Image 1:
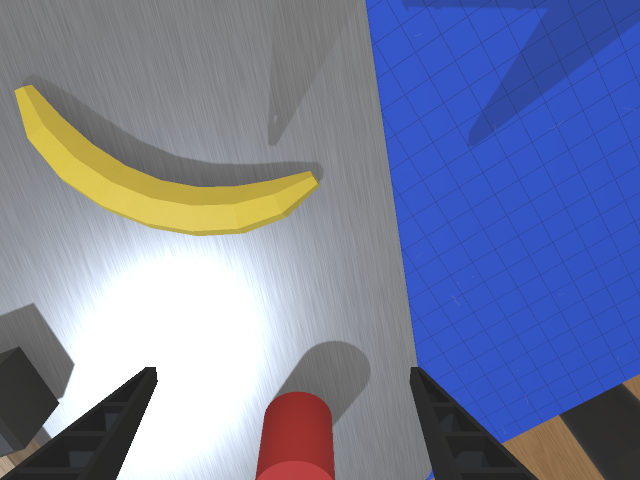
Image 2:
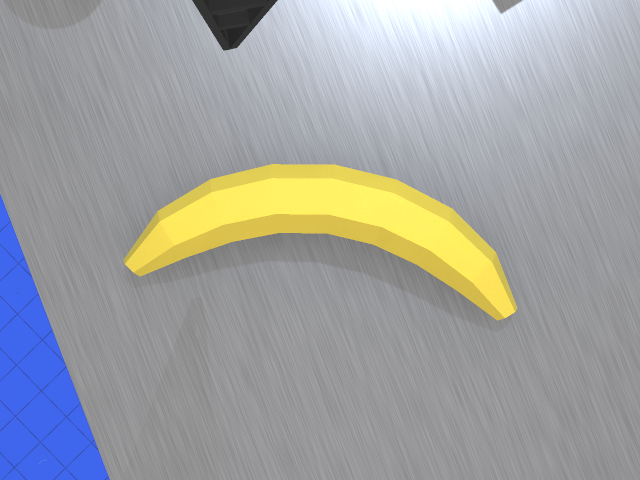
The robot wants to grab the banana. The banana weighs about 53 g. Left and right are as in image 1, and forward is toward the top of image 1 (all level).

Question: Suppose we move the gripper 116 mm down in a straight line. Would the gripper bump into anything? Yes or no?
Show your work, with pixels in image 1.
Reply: Path of the gripper's tip: (284, 374) to (295, 257)
Height above the table: 99 mm to -16 mm
After 100 mm, a finger hits the table at (380, 263).
Answer: Yes
